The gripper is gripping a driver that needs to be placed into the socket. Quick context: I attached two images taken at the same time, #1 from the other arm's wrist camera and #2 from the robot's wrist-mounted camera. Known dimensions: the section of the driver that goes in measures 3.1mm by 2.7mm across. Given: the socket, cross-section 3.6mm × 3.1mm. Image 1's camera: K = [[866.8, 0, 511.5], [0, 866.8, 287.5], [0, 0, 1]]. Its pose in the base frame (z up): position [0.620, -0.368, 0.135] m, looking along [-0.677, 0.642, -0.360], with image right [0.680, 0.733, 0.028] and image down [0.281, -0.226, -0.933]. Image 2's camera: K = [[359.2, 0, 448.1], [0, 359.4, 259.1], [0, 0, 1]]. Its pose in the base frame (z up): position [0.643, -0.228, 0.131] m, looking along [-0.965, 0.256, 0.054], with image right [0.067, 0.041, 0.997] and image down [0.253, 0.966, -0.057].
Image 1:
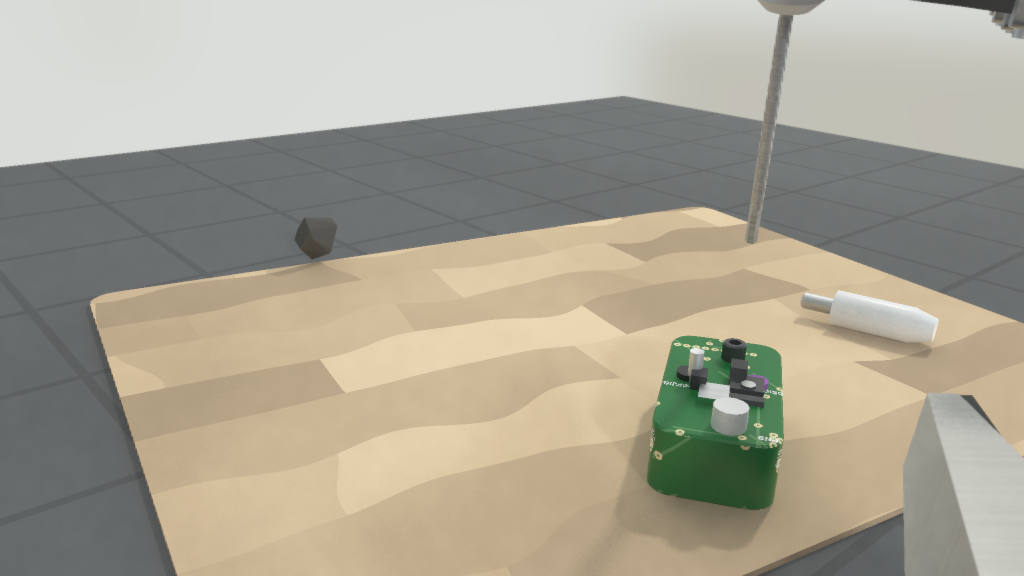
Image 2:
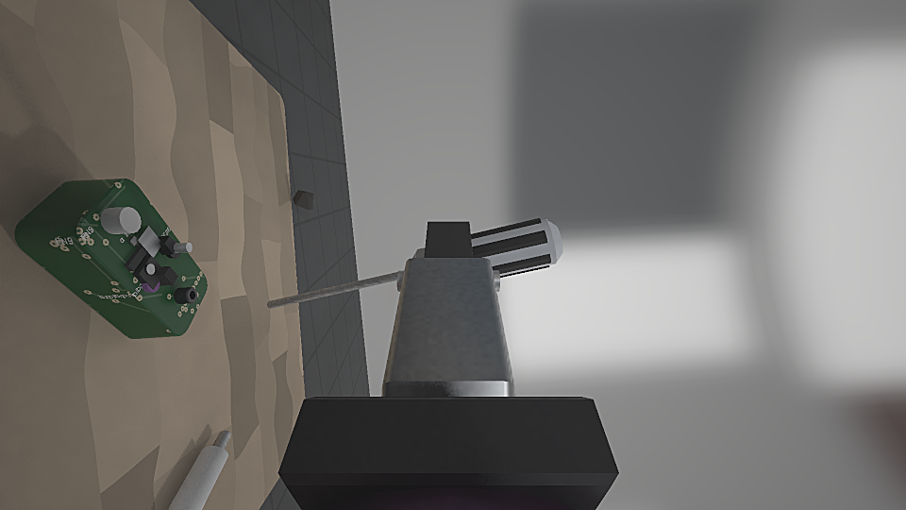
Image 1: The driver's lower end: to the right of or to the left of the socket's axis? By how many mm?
1 mm right

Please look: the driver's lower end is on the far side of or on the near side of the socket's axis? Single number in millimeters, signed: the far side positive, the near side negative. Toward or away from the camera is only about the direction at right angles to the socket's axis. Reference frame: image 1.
+8

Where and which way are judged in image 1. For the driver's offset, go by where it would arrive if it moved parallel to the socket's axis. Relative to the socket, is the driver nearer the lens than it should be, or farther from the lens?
Farther

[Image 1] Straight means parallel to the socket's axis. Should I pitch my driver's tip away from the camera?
No.

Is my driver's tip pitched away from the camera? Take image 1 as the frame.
Yes.

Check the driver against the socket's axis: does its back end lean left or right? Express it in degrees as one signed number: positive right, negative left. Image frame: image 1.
+1.1

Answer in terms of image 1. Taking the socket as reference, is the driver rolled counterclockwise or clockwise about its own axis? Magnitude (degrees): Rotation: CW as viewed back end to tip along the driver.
Can't tell exactly from this view: probably between 23.0° clockwise and 13.0° counterclockwise. A closer look or another angle would help.
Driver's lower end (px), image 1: [750, 241]
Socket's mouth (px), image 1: [735, 342]
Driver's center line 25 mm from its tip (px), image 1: [764, 153]
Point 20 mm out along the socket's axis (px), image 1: [744, 270]
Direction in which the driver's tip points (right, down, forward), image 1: [0.03, 0.81, 0.58]
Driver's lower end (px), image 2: [269, 305]
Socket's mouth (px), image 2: [192, 295]
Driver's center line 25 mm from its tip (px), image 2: [327, 291]
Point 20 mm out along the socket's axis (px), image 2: [247, 291]
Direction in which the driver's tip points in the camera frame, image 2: [-0.97, 0.22, 0.14]
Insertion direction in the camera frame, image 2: [-1.00, 0.06, -0.05]
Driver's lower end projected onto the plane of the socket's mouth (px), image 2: [202, 309]
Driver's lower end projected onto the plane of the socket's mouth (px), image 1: [738, 331]
